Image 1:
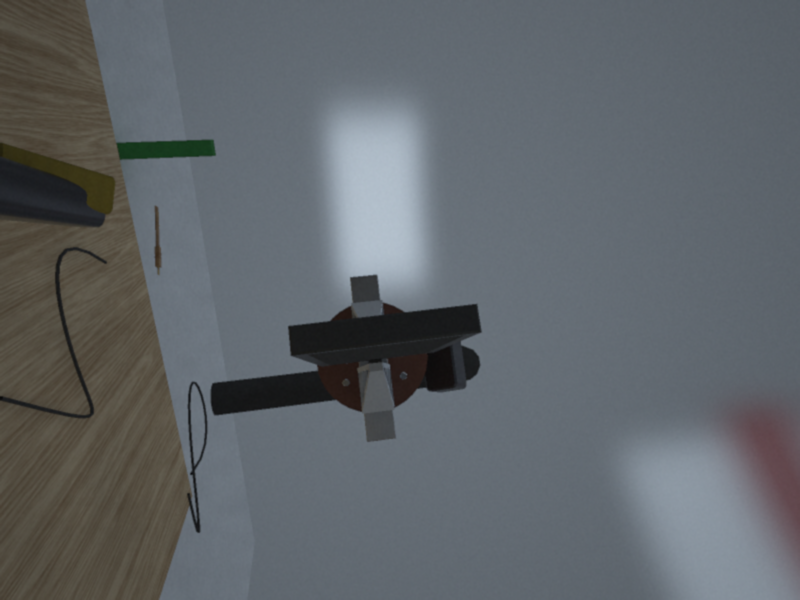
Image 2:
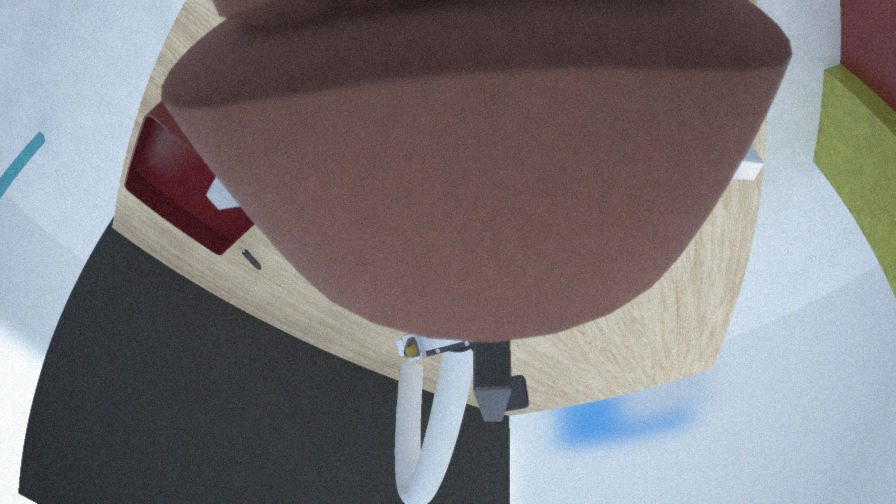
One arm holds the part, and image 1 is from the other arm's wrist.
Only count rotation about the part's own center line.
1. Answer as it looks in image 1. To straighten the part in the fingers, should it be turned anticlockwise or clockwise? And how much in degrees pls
clockwise, 1°
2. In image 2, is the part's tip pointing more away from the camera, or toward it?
away
